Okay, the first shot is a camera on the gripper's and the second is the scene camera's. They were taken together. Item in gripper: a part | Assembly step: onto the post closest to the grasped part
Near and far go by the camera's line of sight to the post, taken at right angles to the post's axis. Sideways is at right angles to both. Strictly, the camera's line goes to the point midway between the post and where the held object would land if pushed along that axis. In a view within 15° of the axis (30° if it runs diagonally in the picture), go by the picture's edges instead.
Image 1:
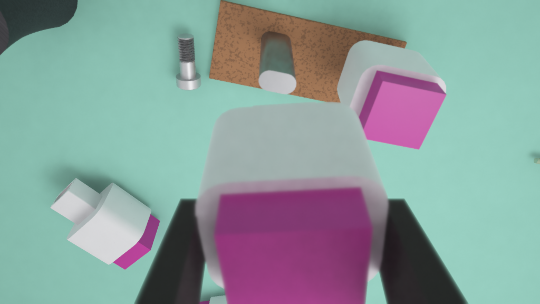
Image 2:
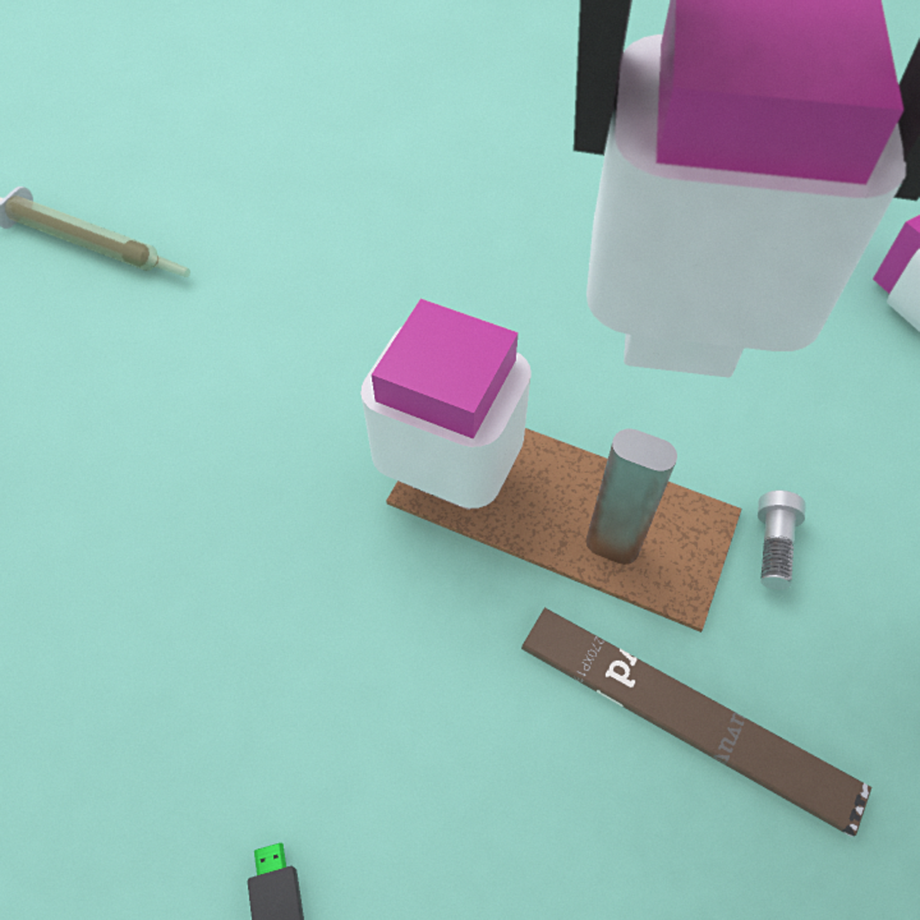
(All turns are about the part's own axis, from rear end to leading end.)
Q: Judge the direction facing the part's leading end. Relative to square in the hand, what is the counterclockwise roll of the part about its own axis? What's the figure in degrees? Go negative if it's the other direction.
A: -4
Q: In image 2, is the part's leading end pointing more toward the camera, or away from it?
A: away
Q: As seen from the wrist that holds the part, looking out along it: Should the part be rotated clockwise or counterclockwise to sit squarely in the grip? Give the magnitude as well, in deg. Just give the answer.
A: clockwise, 4 degrees
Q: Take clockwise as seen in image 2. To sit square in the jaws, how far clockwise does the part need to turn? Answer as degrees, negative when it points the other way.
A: 4
